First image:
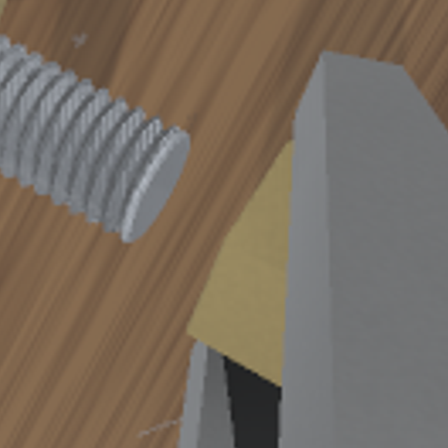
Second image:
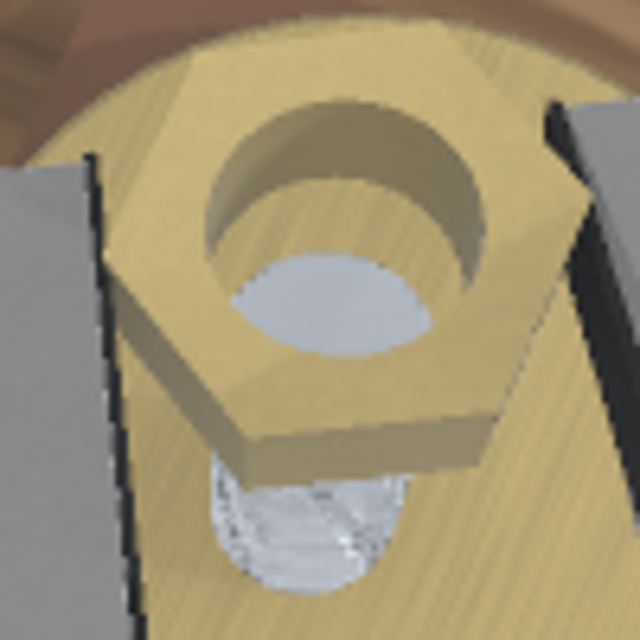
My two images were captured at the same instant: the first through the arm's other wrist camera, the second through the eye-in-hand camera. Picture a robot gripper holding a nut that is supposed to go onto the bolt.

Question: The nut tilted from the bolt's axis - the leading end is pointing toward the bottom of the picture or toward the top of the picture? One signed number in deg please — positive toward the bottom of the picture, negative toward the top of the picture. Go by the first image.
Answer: 0

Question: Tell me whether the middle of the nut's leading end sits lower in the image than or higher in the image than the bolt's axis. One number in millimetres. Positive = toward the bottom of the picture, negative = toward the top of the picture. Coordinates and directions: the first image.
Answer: -0.1

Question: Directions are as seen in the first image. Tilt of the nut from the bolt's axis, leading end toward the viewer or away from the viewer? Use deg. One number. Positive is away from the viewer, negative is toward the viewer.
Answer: 0

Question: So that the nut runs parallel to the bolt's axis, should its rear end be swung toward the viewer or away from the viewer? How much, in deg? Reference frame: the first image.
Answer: 0°

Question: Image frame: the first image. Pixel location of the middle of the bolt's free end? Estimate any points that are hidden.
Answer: (160, 189)

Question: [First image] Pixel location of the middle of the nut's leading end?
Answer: (246, 235)

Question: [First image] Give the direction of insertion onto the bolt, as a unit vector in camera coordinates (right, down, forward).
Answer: [-0.82, -0.49, 0.30]

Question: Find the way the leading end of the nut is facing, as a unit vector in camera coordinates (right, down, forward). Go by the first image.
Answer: [-0.82, -0.49, 0.30]

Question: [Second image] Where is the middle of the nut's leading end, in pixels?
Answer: (333, 295)

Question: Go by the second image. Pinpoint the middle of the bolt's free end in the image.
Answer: (326, 351)

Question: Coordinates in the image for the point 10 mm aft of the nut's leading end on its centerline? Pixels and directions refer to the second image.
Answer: (343, 227)

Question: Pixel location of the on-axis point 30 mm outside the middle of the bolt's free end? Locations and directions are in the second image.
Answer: (356, 143)

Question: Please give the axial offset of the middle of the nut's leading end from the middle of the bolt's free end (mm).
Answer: 9.1

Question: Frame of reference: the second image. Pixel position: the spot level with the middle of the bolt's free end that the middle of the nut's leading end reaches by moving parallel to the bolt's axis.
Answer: (325, 349)

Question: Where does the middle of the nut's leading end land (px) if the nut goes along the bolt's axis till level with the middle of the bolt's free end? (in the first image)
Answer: (160, 188)
